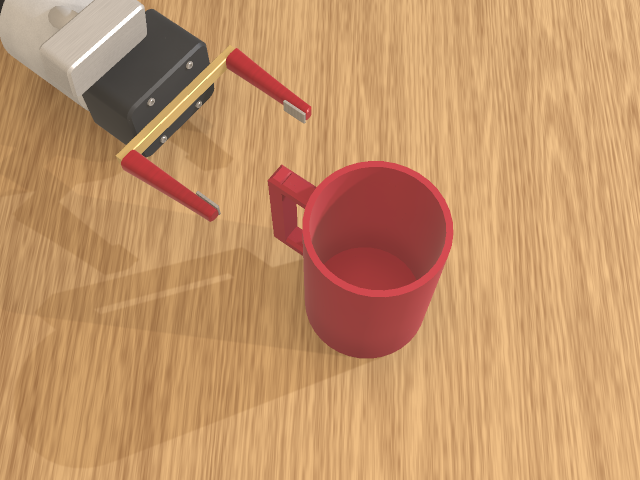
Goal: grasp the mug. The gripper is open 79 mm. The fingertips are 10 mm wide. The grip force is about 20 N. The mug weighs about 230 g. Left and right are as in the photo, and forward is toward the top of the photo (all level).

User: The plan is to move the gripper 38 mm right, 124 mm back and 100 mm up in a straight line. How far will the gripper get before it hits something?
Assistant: About 94 mm
